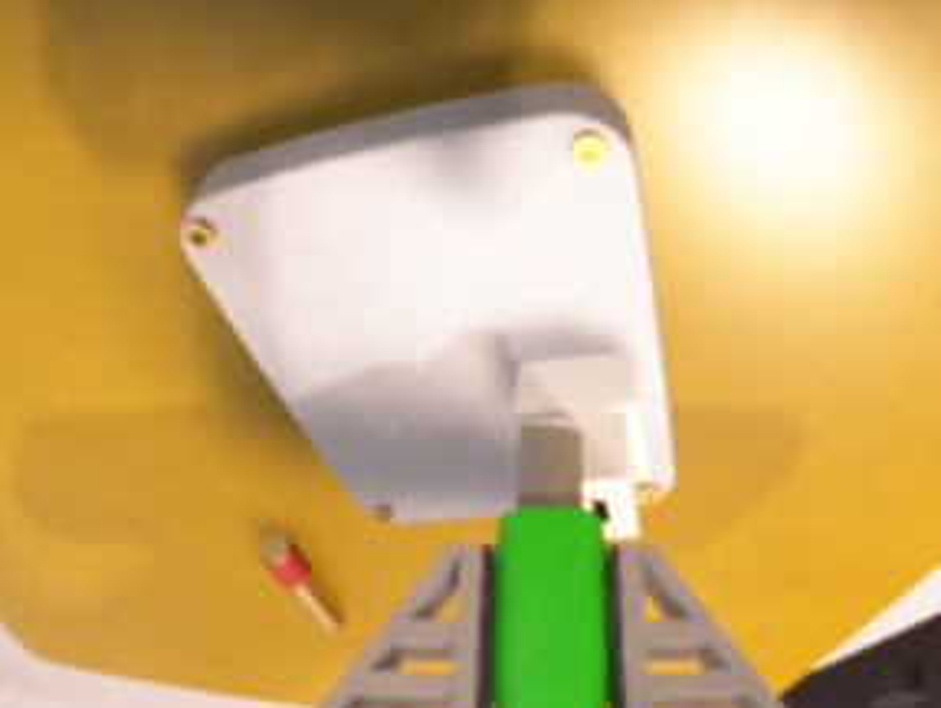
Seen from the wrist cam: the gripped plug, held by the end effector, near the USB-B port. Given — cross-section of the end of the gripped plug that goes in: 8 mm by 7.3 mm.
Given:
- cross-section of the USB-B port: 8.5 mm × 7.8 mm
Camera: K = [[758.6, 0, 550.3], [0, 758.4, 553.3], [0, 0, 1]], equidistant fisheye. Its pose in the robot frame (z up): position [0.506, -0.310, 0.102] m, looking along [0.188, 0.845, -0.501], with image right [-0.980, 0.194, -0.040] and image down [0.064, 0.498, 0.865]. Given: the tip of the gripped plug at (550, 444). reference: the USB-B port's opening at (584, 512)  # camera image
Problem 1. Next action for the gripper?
Swing the gripped plug's rear end 2° to the left, pivoting on its tip. Turn it 11° anticlockwise, as seen from its rear end. Move the gripped plug 4.9 mm to the right and 28.5 mm away from the viewer. Then guide it straight in.

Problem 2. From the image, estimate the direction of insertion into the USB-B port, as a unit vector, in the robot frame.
[0.00, 0.00, -1.00]

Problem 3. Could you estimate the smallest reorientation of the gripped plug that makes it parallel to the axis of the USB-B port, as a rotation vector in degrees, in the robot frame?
[2, 2, 0]

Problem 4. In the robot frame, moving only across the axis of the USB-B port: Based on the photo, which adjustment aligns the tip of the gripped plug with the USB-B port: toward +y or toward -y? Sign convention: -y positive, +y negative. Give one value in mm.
-28.9
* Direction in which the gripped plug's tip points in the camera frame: [0.00, -0.88, 0.48]
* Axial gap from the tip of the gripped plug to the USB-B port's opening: 9.0 mm
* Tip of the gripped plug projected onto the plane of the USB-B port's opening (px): (553, 388)
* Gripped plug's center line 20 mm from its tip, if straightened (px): (543, 592)
